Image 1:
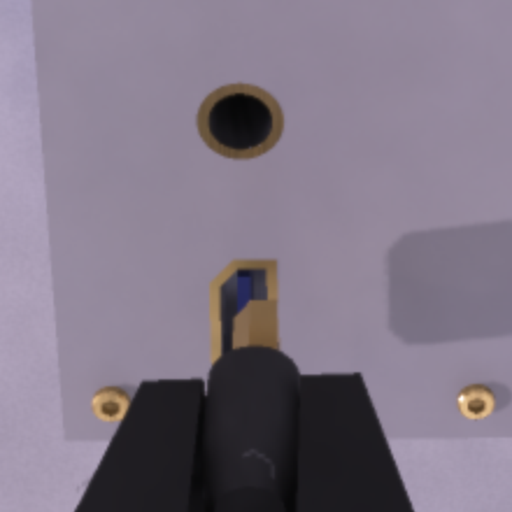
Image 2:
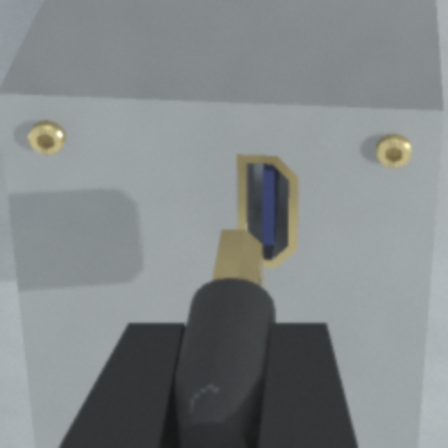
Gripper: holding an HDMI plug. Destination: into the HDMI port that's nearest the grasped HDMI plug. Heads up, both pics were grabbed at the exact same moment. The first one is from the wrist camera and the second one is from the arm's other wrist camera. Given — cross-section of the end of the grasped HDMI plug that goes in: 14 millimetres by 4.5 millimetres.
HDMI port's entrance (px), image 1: [244, 325]
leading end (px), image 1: [259, 355]
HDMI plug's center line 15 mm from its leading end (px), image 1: [255, 451]
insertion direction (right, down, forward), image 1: [-0.04, -0.43, 0.90]
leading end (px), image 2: [244, 276]
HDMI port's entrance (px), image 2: [267, 212]
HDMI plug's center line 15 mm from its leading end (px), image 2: [229, 375]
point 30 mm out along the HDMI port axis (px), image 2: [241, 406]
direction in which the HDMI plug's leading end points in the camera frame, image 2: [0.01, -0.44, 0.90]
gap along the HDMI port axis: 8.6 mm
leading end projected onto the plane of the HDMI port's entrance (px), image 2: [251, 228]
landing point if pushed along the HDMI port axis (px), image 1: [261, 306]
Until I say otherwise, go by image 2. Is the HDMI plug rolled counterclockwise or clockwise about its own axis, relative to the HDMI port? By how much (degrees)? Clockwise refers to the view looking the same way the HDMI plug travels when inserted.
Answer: 2 degrees counterclockwise
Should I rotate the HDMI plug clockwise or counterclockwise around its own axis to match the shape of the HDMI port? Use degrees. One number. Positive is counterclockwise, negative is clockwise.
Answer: -2
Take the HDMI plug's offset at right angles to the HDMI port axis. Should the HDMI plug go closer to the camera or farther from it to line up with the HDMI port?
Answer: Closer
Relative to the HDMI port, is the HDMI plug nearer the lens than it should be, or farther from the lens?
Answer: Farther
